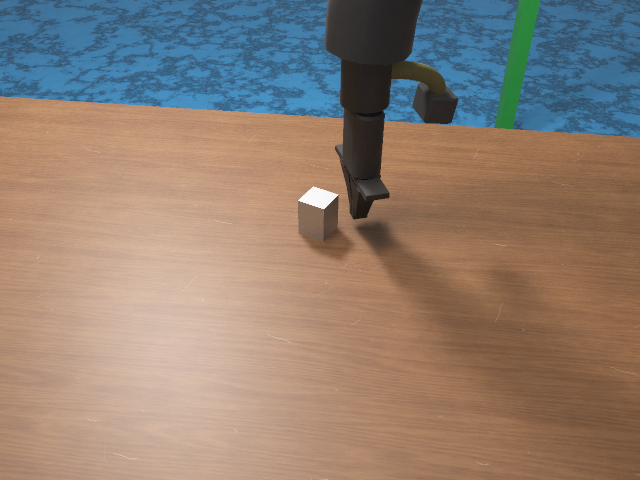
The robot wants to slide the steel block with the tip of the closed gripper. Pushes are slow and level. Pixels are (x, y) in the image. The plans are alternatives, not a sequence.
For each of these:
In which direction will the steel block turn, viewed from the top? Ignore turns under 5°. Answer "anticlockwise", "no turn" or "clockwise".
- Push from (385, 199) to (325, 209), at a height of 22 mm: no turn
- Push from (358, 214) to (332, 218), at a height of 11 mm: no turn
